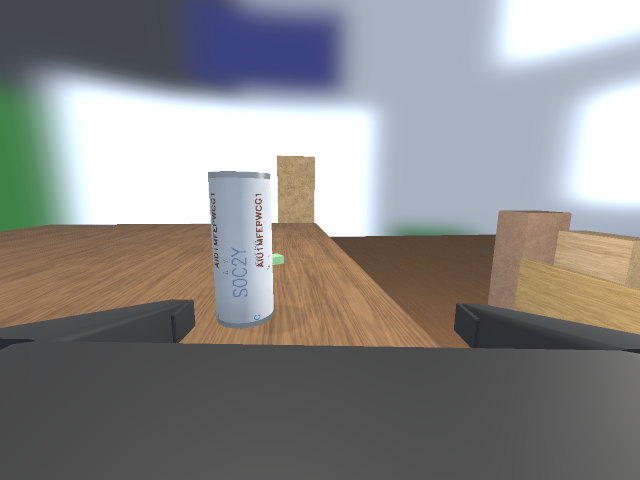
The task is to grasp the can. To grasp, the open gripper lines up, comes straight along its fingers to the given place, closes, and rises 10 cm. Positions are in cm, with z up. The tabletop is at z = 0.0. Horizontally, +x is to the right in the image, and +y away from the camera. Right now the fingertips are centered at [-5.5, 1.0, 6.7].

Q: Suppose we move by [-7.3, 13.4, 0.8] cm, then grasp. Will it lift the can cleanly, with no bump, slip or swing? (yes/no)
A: yes

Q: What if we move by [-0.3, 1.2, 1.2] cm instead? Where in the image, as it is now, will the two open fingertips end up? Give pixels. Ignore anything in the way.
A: [198, 275] and [437, 278]

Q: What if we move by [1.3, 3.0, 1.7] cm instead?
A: [242, 257] and [454, 259]

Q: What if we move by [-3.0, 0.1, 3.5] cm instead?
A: [116, 231] and [387, 233]

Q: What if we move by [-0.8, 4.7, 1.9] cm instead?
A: [215, 247] and [404, 249]
